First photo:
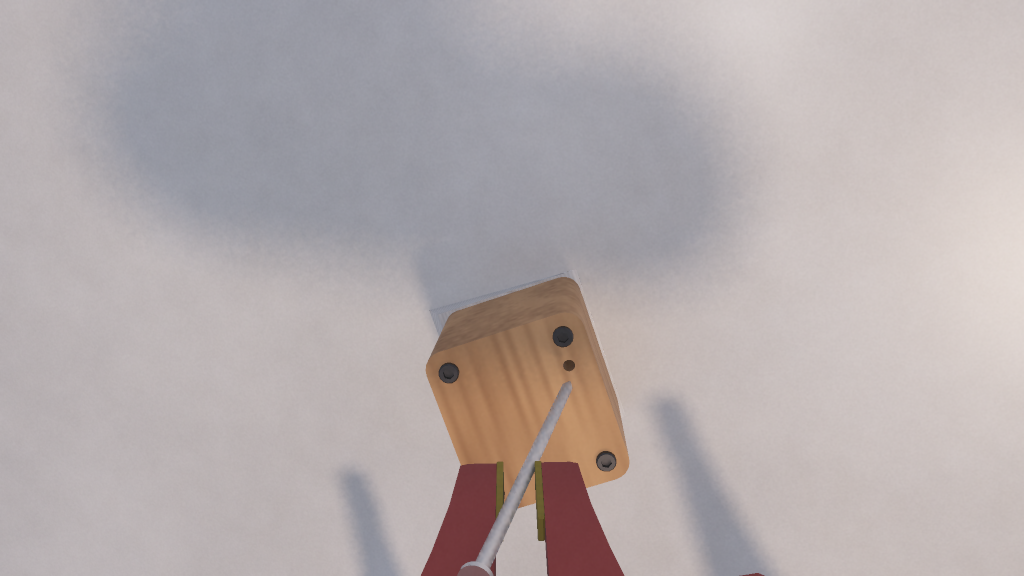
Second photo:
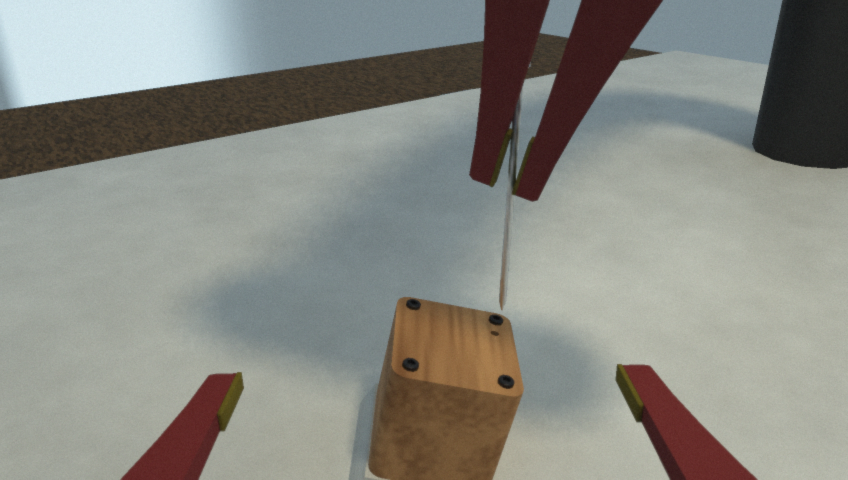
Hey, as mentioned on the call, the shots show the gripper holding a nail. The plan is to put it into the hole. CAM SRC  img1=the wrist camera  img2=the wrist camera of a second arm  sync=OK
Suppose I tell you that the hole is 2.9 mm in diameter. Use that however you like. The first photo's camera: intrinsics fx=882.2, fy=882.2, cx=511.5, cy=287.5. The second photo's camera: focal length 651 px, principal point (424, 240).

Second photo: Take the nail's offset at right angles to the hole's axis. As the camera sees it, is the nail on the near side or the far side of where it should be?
the near side

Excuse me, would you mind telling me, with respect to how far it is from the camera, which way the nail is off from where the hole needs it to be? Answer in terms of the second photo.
Too near the camera

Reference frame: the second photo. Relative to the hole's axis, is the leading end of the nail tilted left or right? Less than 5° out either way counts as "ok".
Right

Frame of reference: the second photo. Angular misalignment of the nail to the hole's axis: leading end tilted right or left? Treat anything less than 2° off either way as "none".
Right
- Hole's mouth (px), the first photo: (569, 365)
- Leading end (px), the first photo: (569, 381)
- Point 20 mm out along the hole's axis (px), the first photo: (570, 394)
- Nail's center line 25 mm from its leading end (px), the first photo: (548, 427)
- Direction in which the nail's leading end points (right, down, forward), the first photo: [0.24, -0.27, 0.93]
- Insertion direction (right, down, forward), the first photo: [0.05, -0.22, 0.97]
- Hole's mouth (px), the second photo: (494, 333)
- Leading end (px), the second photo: (501, 310)
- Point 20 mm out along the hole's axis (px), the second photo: (510, 281)
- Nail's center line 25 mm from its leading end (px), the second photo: (507, 240)
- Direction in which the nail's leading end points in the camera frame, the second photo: [-0.01, 0.90, 0.43]
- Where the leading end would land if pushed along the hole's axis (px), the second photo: (494, 334)
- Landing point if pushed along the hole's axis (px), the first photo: (569, 368)
